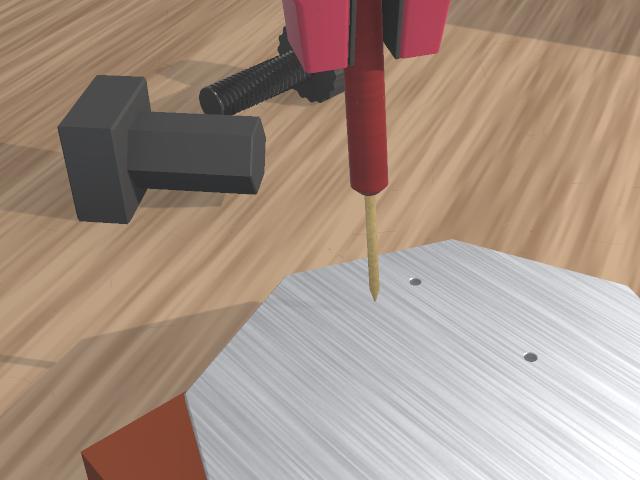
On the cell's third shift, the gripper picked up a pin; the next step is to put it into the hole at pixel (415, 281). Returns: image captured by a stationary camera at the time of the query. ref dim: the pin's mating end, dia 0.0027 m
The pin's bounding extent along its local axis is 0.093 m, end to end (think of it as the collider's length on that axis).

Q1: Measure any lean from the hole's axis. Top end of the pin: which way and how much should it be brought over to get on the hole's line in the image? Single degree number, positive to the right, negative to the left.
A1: 3°

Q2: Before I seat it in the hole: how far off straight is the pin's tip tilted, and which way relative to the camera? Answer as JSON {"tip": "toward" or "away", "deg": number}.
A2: {"tip": "toward", "deg": 4}

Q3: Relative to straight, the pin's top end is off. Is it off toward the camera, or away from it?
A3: away

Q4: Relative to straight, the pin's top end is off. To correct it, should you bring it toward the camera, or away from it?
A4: toward

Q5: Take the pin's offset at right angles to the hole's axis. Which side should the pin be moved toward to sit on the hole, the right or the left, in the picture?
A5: right

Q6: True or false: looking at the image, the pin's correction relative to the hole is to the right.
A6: True

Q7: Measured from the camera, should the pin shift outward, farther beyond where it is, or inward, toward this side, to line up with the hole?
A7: Outward

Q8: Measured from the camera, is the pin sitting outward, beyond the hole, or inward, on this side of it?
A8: Inward
